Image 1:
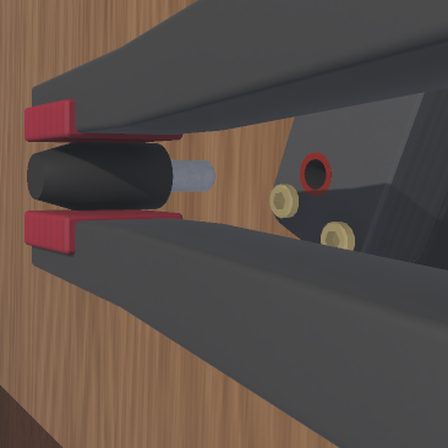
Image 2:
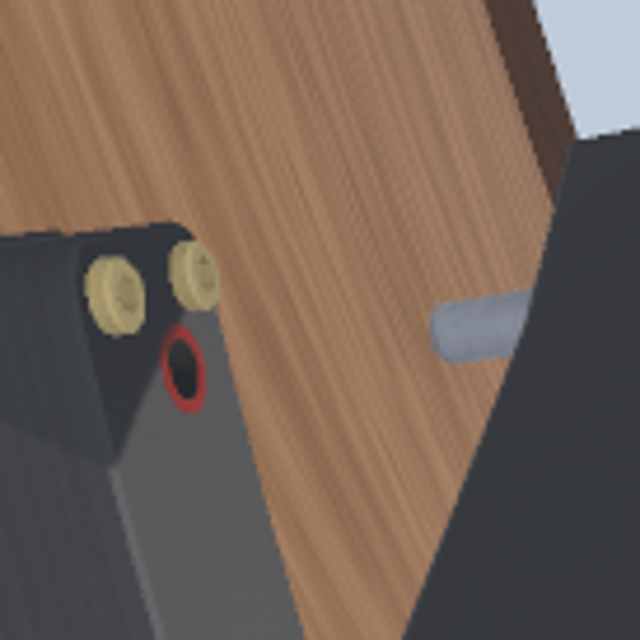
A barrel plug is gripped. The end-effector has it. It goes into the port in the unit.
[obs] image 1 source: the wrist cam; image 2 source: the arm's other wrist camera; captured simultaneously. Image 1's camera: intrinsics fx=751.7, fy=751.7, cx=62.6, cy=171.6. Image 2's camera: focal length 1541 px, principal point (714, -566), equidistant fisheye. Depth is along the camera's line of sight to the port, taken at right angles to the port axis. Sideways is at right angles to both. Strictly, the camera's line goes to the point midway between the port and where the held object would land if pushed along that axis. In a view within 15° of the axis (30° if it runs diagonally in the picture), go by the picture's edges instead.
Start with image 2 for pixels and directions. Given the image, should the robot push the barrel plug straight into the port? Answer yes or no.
Yes. It's lined up and straight, so guide it straight in.

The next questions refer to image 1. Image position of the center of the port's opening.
(315, 174)

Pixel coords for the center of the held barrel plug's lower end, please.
(209, 175)

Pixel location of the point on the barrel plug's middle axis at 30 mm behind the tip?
(52, 176)

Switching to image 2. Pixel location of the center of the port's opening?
(183, 369)

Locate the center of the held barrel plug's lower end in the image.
(437, 335)

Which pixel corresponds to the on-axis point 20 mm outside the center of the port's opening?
(392, 343)

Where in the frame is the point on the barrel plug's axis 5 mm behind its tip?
(493, 326)

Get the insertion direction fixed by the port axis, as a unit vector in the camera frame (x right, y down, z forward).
[-0.96, 0.27, 0.00]

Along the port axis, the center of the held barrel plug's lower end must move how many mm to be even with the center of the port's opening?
24.0 mm

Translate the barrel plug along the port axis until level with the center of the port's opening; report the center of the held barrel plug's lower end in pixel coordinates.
(184, 368)

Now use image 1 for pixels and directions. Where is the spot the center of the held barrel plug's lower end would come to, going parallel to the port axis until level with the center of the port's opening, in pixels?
(314, 174)

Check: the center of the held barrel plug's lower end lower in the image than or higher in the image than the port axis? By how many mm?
0.0 mm
